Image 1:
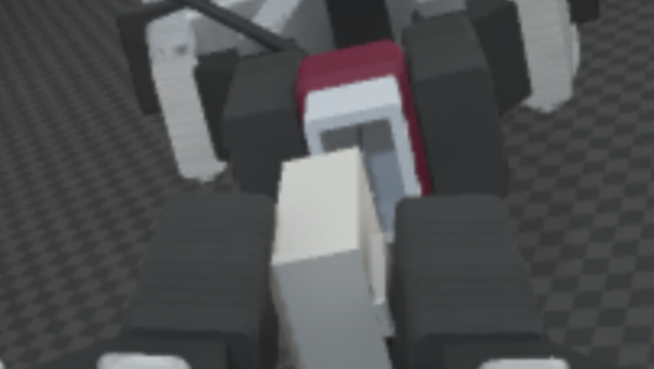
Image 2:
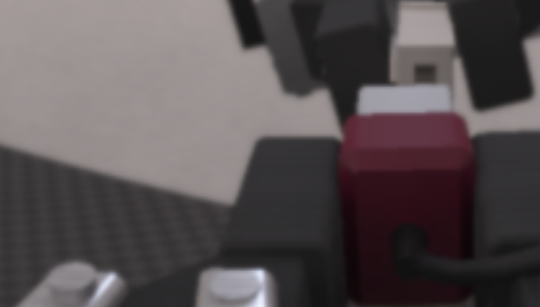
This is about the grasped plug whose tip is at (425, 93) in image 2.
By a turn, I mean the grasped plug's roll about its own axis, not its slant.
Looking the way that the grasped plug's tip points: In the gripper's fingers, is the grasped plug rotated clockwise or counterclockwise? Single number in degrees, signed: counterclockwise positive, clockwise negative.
14
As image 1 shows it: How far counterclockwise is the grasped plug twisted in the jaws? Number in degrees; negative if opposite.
14
